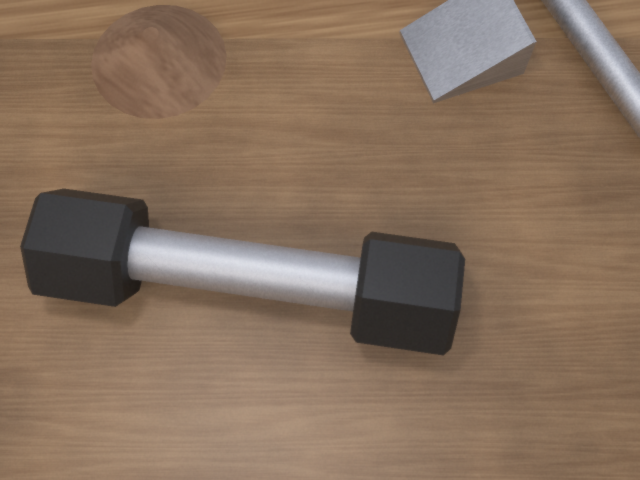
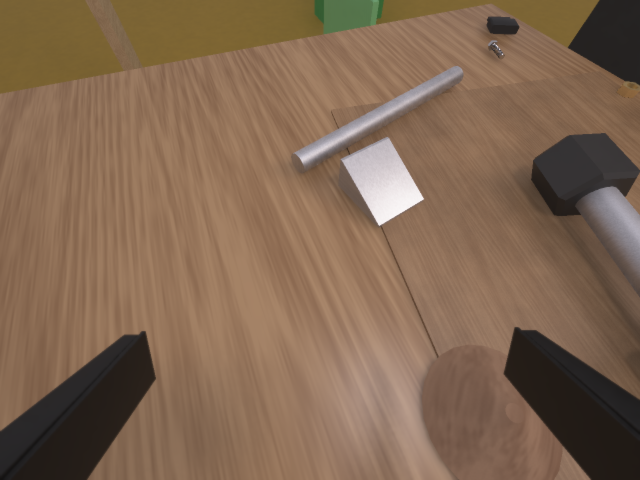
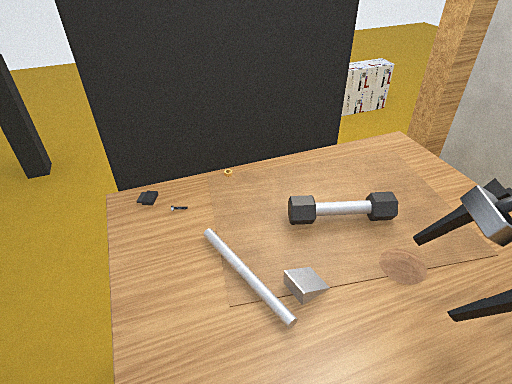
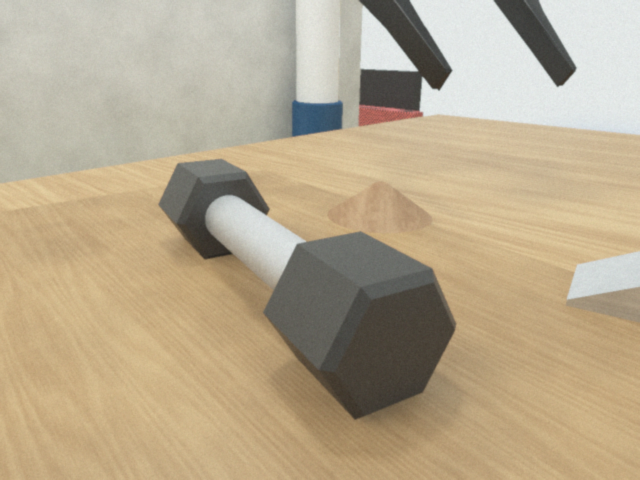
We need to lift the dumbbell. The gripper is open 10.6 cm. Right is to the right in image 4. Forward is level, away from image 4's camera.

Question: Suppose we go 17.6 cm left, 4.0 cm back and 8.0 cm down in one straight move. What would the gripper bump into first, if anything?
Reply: The dumbbell
